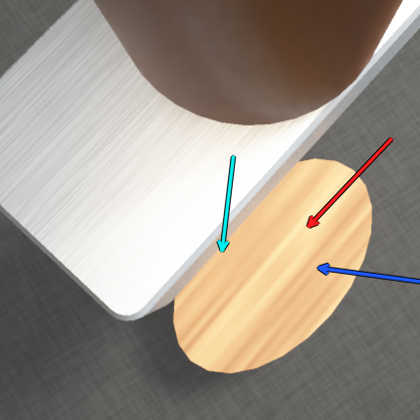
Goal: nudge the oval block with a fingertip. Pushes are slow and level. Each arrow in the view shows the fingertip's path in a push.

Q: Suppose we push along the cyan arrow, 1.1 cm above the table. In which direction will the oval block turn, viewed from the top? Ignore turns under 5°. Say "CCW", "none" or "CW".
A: CCW

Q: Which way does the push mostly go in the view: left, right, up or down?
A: down
